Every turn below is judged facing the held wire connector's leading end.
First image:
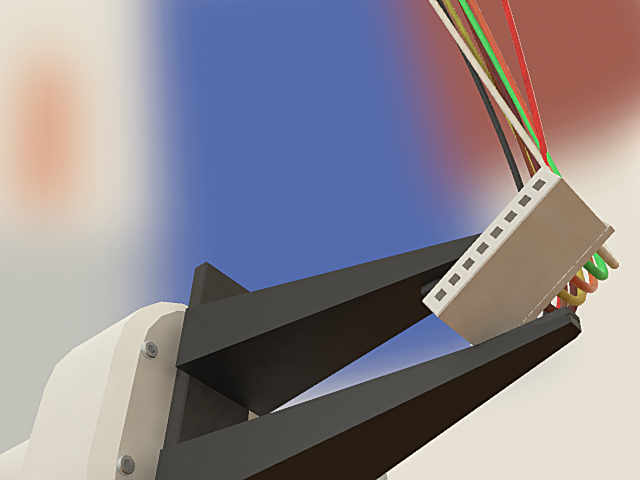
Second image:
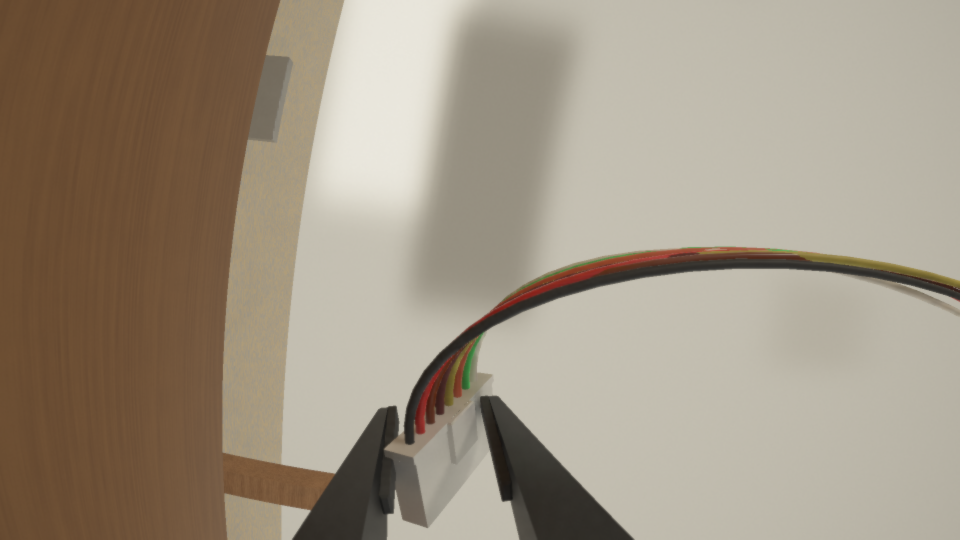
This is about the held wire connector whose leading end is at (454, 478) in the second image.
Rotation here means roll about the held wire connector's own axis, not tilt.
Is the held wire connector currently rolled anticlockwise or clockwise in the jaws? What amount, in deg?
Anticlockwise, 32 degrees

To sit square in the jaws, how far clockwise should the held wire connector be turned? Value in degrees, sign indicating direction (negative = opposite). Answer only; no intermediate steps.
32
